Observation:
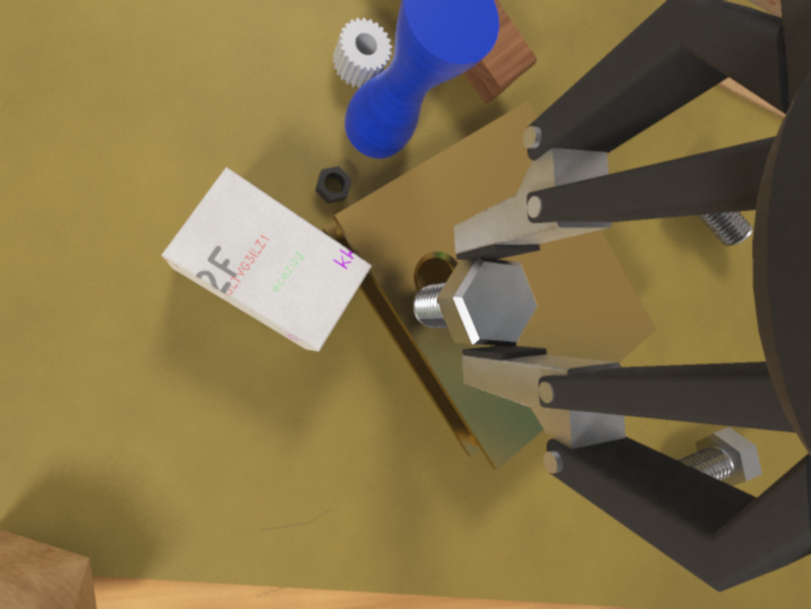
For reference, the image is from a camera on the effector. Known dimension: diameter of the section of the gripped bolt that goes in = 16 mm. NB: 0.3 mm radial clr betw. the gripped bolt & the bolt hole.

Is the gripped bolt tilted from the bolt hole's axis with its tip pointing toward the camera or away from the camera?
Toward

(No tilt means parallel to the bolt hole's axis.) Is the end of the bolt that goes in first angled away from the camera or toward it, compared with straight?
toward

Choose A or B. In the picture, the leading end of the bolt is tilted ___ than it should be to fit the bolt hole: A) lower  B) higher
B

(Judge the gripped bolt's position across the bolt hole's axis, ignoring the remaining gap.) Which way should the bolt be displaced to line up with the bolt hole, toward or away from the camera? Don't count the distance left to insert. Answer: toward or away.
away

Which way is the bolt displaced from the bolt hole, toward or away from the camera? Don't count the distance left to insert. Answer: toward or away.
toward
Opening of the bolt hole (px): [438, 277]
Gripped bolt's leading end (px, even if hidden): [432, 306]
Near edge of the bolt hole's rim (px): [419, 282]
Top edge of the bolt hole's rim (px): [434, 256]
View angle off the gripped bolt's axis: 25 deg
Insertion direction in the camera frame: [-0.32, 0.06, 0.94]
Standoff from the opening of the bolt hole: 7.6 mm
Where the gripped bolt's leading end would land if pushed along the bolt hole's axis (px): [424, 307]
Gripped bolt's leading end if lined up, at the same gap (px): [446, 275]
